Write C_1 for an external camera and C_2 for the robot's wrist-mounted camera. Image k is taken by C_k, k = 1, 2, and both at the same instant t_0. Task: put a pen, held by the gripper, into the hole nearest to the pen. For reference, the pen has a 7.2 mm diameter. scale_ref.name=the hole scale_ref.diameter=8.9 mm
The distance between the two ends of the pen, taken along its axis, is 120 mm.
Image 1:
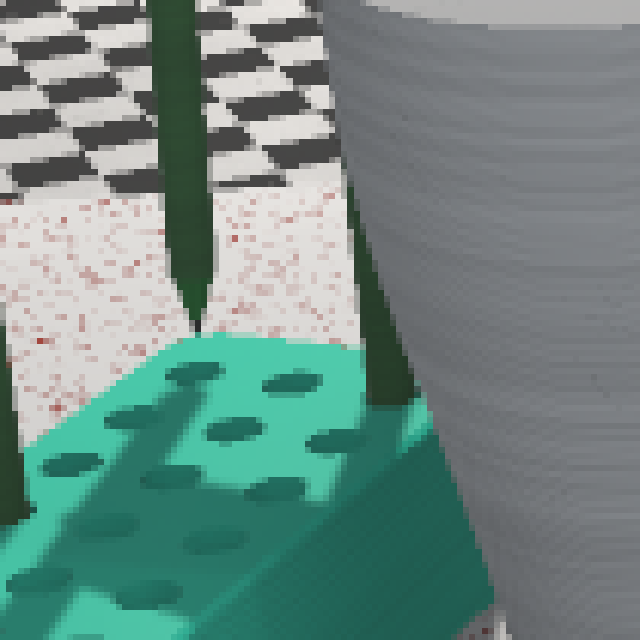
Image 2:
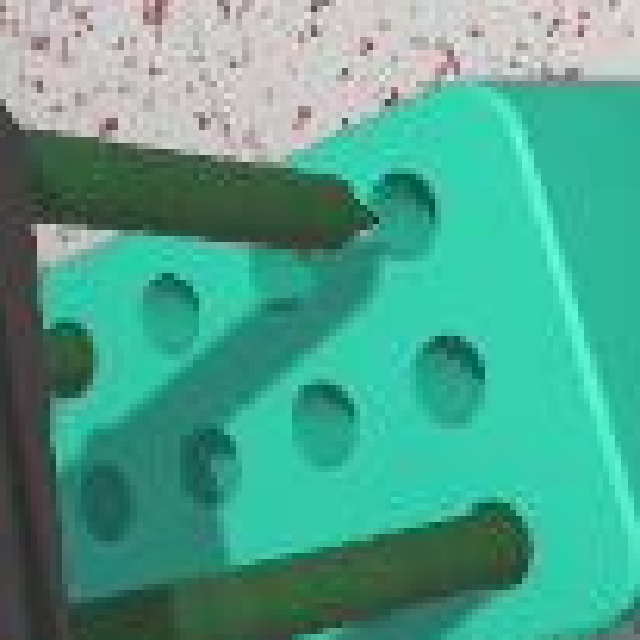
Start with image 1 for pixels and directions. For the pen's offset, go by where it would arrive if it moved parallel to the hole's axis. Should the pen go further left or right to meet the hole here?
left
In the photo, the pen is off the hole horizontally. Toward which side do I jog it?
The left side
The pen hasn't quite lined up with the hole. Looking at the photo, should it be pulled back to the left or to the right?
It should be pulled back to the left.
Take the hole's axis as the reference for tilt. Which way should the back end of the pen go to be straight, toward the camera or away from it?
Toward the camera, by 10°.
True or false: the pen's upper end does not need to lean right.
true
